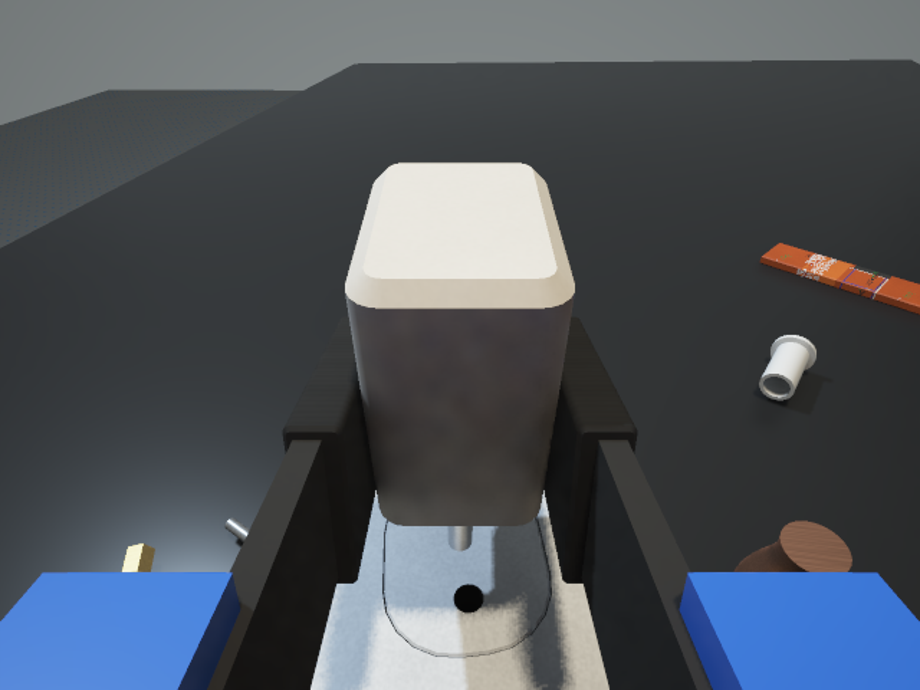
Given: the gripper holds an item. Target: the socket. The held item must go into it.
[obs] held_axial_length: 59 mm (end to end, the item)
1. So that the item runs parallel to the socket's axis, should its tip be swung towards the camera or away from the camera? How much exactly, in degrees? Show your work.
If it were straight, the item would be seen about 38° from end-on
It's seen about 35° from end-on
Its top leans 38 - 35 = 3° towards the camera, so its tip points away from the camera
Answer: 3° towards
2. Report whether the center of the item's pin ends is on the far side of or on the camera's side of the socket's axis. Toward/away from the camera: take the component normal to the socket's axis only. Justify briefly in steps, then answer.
Tip at (459, 496), socket at (463, 552)
Gap along the axis ≈ 10.7 mm
Pushed straight in, it lands at (462, 530)
Its miss has a component of 21.9 px away from the camera
Scale that way ≈ 4.39 px/mm
Offset = 21.9 / 4.39 = 5.0 mm
Answer: Far side
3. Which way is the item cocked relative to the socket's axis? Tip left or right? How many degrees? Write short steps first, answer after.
Tip at (459, 496)
50 mm back along its center line: (459, 275)
If it were straight, that would be at (441, 265)
The difference has a component of 17.2 px right
At about 7.32 px/mm, that's 17.2 / 7.32 = 2.3 mm
Its top leans asin(2.3 / 50) = 3° that way, so its tip points left
Answer: 3° left
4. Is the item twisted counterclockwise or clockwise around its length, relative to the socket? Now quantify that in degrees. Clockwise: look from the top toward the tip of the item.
5° clockwise
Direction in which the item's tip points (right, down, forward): [0.00, 0.77, 0.64]
